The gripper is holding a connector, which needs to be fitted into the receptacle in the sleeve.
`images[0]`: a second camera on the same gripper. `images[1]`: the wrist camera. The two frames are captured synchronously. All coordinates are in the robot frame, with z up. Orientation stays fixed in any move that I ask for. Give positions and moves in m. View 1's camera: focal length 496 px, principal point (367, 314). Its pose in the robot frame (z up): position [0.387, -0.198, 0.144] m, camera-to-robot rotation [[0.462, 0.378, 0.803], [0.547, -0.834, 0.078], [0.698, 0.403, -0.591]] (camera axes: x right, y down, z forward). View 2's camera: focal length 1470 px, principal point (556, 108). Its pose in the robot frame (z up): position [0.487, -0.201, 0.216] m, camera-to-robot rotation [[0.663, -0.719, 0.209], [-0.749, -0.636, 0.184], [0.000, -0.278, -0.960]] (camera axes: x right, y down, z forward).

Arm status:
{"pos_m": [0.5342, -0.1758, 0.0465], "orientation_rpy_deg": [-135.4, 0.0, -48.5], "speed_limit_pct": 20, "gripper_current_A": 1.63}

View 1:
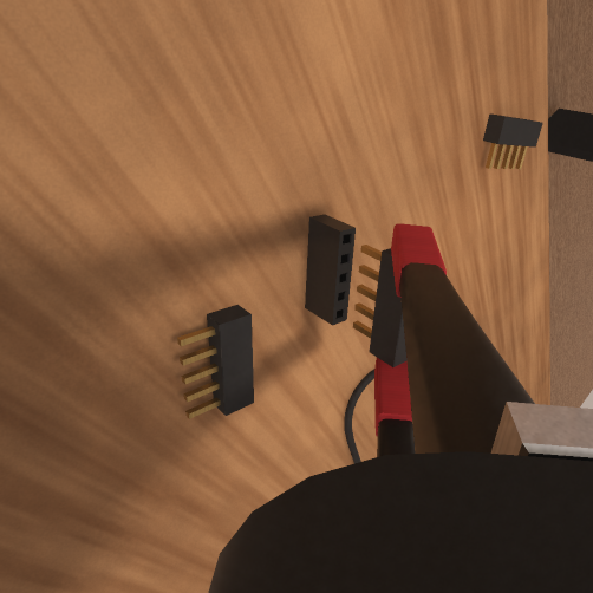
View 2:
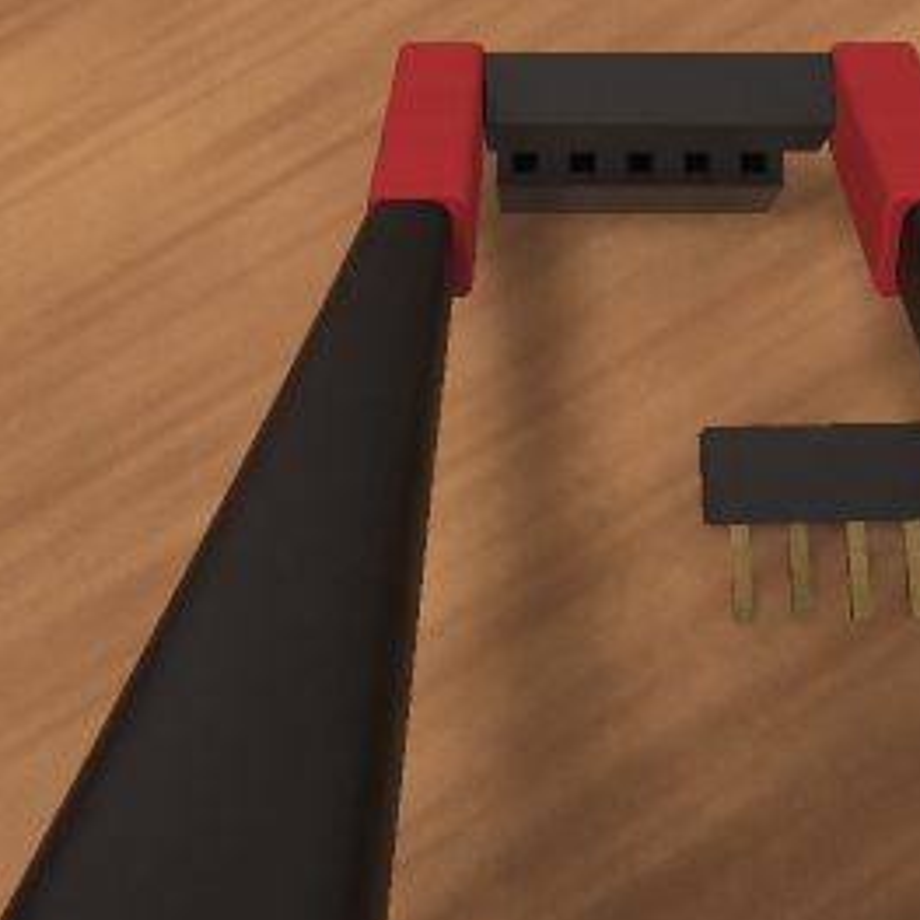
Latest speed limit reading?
20%
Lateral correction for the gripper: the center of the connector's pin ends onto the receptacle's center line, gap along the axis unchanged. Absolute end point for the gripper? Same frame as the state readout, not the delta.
[0.5340, -0.1755, 0.0465]
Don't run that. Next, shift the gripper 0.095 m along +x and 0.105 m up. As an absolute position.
[0.6292, -0.1758, 0.1515]
